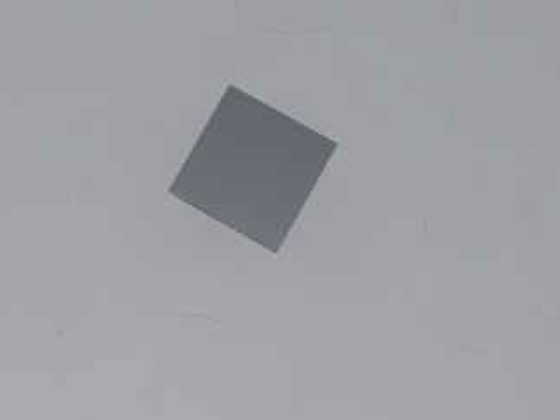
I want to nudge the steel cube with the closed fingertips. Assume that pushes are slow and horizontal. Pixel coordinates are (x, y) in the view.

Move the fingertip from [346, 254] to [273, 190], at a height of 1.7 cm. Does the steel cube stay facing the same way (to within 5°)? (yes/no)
yes
